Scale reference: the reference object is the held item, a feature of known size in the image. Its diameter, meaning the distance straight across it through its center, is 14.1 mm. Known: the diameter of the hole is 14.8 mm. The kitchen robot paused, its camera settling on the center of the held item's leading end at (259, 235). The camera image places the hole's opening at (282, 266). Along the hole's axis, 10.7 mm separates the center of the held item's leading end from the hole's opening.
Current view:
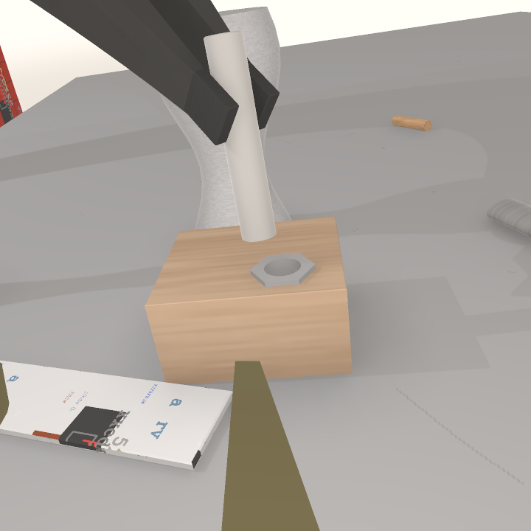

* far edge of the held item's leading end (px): (258, 230)
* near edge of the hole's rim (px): (283, 275)
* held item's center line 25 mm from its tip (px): (248, 175)
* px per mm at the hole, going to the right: 2.5
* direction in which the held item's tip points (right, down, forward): [0.17, 0.92, 0.36]
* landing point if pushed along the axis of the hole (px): (262, 258)
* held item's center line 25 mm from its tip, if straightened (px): (250, 176)

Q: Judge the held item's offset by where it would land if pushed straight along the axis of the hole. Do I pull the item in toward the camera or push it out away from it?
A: Pull it in toward the camera, 9 mm.

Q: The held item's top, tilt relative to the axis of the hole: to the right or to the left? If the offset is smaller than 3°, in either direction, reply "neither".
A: neither

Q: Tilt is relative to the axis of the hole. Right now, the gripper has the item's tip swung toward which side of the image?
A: Right

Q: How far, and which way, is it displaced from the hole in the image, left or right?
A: 7 mm left

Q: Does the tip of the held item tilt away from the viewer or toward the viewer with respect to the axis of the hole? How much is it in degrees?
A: 6° toward

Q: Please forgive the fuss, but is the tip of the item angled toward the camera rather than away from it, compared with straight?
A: Yes
